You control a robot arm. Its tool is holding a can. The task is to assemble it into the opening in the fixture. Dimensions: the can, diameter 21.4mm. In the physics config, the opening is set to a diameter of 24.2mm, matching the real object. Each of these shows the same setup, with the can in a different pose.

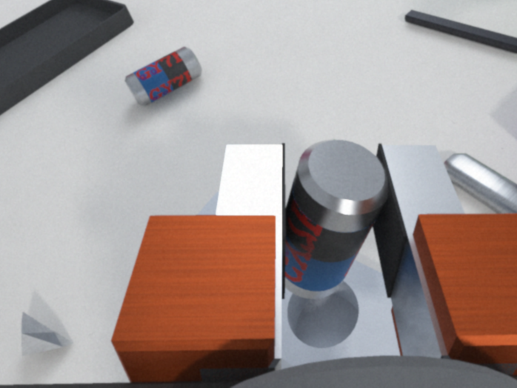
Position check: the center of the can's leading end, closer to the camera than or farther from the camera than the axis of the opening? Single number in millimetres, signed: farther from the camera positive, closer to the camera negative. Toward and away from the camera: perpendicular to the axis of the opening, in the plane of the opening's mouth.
1
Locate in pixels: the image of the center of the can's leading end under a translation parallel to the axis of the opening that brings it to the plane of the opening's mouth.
[322, 307]
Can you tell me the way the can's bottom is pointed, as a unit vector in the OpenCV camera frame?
[-0.18, 0.71, 0.68]

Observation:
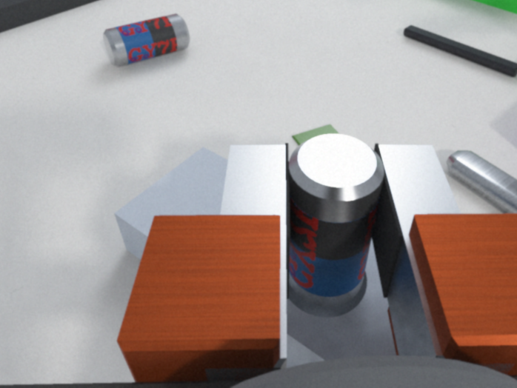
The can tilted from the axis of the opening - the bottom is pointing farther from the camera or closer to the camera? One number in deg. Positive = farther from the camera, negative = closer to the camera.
-0.1
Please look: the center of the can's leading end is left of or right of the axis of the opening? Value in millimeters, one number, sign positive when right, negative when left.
0
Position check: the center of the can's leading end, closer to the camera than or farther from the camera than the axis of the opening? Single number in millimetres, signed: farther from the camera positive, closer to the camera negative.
0
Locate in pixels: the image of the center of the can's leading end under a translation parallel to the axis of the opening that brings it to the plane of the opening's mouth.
[324, 275]
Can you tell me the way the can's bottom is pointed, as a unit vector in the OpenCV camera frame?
[-0.02, 0.80, 0.60]

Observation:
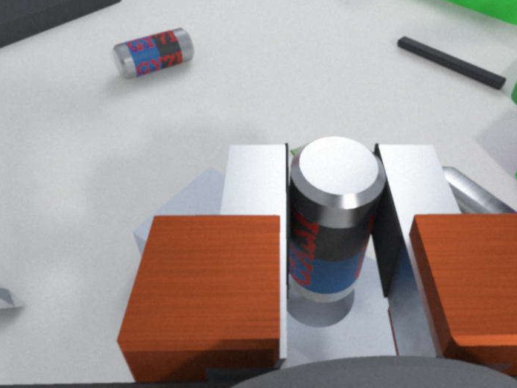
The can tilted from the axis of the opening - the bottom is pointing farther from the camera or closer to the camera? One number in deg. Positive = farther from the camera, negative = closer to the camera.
1.1
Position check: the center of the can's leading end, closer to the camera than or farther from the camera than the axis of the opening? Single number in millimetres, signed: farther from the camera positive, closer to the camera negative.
-5
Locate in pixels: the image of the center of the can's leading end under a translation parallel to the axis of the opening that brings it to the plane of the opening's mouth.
[317, 305]
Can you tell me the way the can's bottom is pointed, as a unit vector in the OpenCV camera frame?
[-0.05, 0.76, 0.65]

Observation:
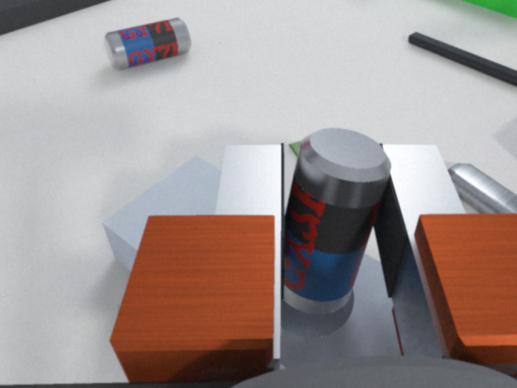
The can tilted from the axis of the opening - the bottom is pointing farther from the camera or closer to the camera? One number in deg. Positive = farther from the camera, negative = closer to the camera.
-11.0
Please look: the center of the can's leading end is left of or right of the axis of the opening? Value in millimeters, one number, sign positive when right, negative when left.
0
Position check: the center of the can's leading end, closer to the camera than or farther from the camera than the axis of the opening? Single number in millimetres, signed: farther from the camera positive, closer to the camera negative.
0
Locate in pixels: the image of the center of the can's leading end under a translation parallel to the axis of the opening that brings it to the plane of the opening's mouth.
[310, 293]
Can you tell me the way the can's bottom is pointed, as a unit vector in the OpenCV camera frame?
[-0.18, 0.88, 0.44]

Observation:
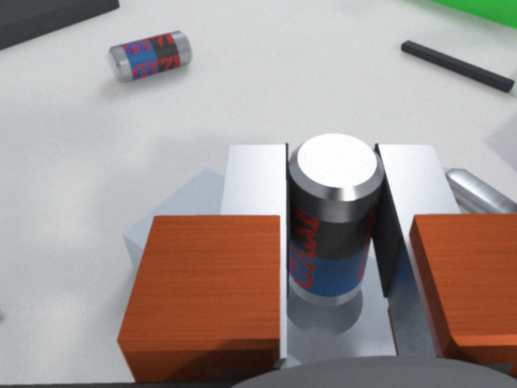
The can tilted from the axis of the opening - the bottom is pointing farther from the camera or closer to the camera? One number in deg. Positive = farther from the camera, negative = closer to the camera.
0.0
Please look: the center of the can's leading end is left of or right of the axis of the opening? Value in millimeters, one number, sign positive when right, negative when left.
0
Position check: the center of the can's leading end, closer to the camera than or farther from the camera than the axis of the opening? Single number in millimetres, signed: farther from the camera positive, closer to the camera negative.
0
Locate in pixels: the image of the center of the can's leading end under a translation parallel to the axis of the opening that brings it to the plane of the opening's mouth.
[322, 296]
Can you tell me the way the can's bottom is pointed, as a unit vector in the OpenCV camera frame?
[-0.02, 0.80, 0.60]

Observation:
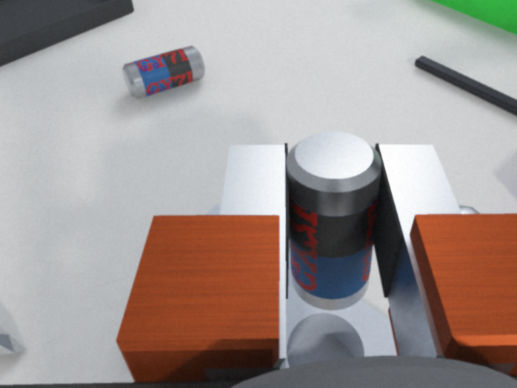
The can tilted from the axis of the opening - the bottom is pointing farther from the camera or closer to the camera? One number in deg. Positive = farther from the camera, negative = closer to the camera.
-7.1
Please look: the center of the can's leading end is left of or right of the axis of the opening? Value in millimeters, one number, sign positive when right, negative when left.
-2
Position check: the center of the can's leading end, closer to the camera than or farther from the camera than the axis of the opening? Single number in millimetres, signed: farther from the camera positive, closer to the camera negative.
7
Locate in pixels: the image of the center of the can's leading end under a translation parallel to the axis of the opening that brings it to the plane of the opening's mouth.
[323, 328]
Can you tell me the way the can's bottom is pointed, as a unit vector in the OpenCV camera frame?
[0.02, 0.84, 0.54]

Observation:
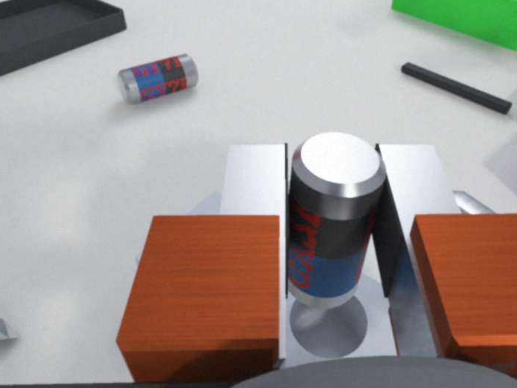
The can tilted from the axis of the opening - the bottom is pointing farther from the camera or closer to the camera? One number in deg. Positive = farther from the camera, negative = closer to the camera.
-0.8
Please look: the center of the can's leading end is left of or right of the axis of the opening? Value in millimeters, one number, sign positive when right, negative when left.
-4
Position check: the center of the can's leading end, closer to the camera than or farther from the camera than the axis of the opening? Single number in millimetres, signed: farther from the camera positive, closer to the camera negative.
-1
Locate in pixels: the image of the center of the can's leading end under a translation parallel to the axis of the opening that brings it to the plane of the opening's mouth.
[315, 319]
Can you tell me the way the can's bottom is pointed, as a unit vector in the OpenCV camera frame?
[-0.07, 0.82, 0.57]
